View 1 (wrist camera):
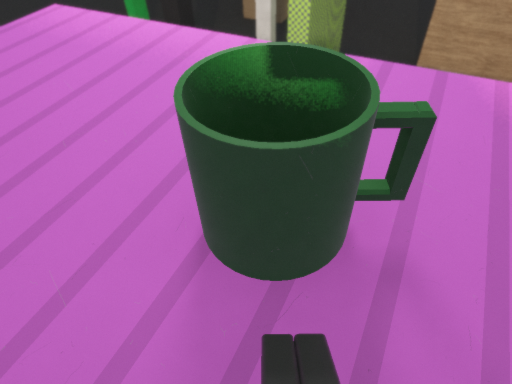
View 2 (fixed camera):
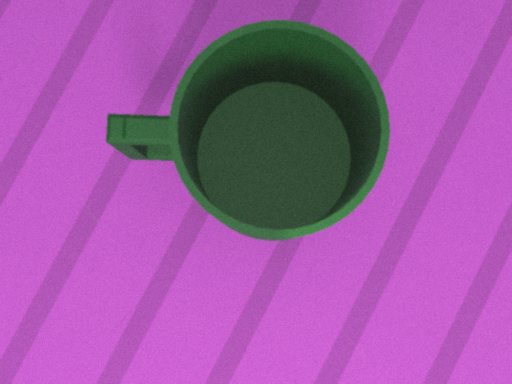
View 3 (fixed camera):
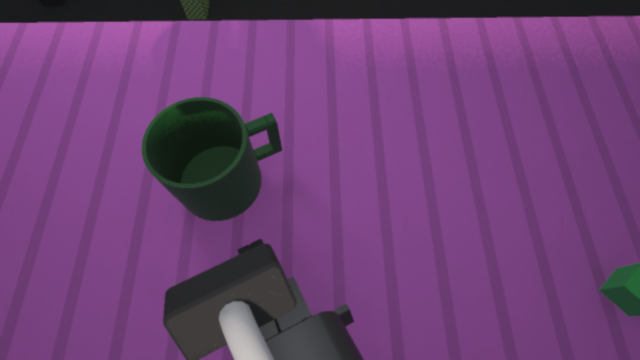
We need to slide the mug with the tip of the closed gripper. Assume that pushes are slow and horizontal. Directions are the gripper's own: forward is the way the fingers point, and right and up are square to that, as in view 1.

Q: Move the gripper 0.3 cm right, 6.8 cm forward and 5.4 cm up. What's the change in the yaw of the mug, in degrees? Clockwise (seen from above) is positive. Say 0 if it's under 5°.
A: 0
